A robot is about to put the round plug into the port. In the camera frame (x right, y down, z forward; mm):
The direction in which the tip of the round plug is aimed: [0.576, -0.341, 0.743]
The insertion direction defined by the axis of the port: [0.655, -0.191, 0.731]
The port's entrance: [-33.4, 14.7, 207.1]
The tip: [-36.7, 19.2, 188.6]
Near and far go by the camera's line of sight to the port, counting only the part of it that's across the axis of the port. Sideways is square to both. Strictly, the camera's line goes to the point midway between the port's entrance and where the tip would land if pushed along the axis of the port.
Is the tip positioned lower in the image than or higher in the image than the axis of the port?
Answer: Lower
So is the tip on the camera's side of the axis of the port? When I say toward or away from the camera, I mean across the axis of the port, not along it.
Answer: Yes
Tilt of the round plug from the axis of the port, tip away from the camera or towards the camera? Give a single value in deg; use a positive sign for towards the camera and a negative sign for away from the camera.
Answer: -1.5
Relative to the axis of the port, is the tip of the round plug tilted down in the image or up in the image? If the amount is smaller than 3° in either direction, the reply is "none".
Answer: Up
